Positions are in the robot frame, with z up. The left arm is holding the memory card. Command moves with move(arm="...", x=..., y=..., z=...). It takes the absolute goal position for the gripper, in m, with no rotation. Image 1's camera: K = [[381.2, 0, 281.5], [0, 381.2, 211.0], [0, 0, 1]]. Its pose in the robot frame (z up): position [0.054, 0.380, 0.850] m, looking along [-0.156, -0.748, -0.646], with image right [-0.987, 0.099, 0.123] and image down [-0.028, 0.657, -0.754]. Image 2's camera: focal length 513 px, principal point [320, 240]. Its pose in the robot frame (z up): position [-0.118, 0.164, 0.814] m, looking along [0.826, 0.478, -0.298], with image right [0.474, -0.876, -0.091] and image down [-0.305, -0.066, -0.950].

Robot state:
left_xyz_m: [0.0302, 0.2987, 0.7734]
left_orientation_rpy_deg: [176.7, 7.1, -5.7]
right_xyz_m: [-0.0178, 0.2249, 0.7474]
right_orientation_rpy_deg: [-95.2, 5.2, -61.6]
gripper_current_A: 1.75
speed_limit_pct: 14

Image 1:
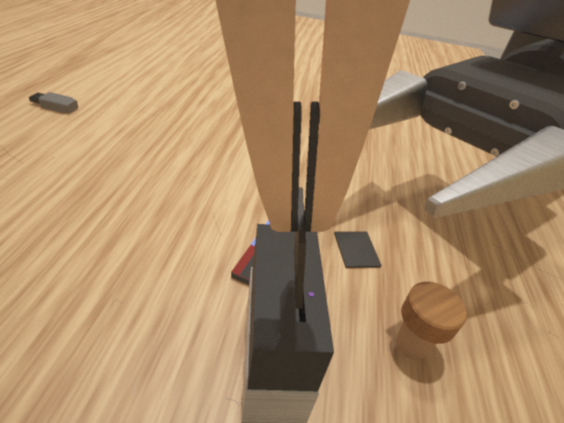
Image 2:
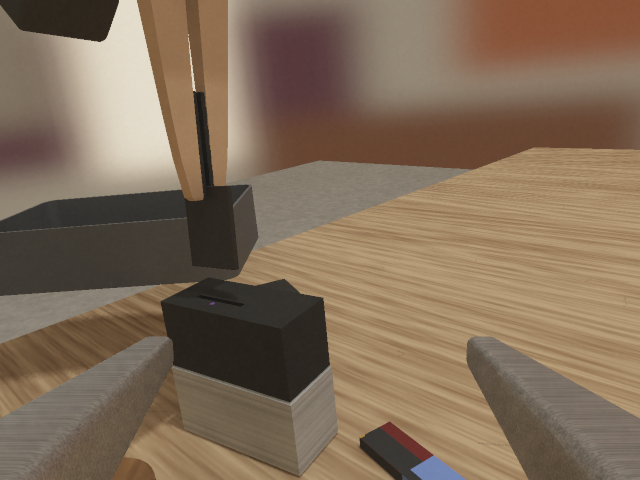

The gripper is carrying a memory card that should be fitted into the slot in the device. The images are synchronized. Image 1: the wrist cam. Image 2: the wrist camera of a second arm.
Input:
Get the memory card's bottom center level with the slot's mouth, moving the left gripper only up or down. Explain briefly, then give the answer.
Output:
Now at [0.0302, 0.2987, 0.7734]
Move by [0.0000, 0.0000, -0.0124]
x: 0.0302 + 0.0000 = 0.0302
y: 0.2987 + 0.0000 = 0.2987
z: 0.7734 - 0.0124 = 0.7610
=> move(arm="left", x=0.0302, y=0.2987, z=0.7610)

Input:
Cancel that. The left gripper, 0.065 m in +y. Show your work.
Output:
Now at [0.0302, 0.2987, 0.7734]
Move by [0.0000, 0.0650, 0.0000]
x: 0.0302 + 0.0000 = 0.0302
y: 0.2987 + 0.0650 = 0.3637
z: 0.7734 + 0.0000 = 0.7734
=> move(arm="left", x=0.0302, y=0.3637, z=0.7734)
